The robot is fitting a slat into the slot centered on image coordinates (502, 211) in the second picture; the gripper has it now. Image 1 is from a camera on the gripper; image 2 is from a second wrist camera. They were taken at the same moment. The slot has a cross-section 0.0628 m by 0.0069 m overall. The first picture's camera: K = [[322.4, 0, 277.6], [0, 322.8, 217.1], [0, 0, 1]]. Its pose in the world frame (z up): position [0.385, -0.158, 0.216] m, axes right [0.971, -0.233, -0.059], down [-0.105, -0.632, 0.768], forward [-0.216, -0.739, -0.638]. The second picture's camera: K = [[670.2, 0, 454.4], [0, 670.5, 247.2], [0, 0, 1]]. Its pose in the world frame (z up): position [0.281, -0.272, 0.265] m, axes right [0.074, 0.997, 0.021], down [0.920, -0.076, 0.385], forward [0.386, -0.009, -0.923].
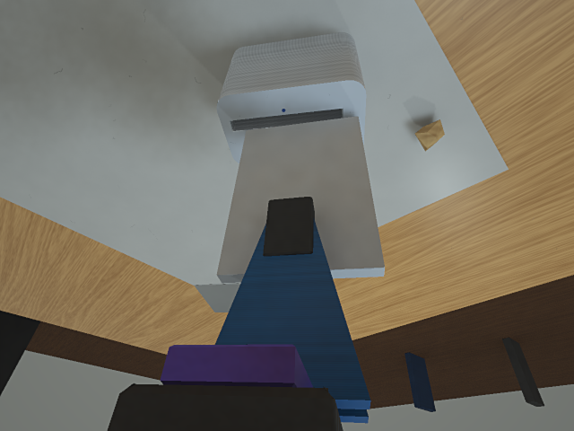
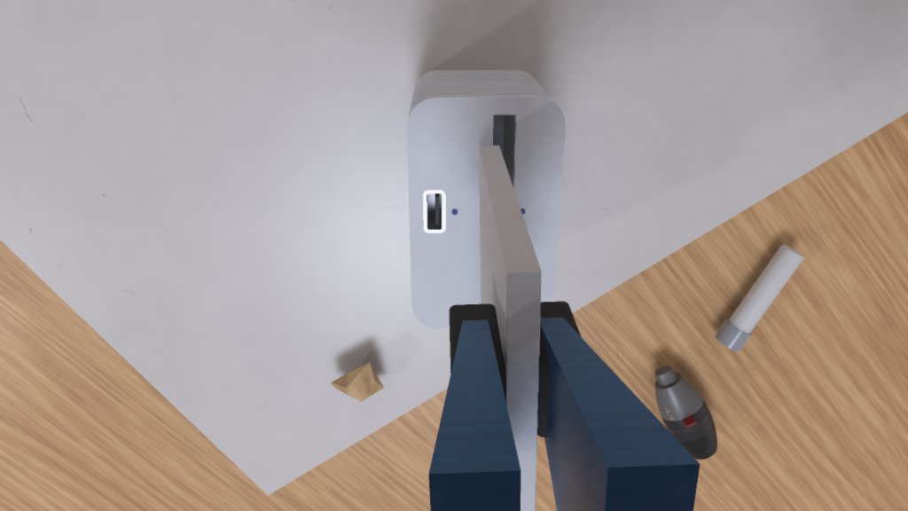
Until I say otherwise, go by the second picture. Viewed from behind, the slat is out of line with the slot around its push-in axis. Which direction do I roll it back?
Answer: Clockwise

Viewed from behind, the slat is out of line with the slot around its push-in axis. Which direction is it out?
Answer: Counterclockwise

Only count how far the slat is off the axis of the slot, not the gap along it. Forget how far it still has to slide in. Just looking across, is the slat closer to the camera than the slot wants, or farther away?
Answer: farther away

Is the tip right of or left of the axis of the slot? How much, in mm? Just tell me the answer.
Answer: 6 mm left

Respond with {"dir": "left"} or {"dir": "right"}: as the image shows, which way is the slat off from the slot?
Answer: {"dir": "left"}
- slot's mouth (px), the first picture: [285, 120]
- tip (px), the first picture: [301, 128]
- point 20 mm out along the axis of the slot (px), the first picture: [283, 142]
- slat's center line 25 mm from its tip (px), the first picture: [300, 157]
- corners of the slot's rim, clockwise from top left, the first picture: [229, 121], [342, 108], [342, 119], [232, 131]
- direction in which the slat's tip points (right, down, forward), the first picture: [0.06, -0.77, 0.64]
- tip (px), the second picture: [489, 238]
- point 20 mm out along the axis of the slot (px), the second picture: [507, 233]
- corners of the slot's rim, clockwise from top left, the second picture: [493, 115], [516, 115], [509, 297], [489, 297]
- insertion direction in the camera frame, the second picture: [-0.02, -0.39, 0.92]
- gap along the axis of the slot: 3 mm
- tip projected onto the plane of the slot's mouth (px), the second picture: [489, 235]
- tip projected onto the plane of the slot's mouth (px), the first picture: [301, 125]
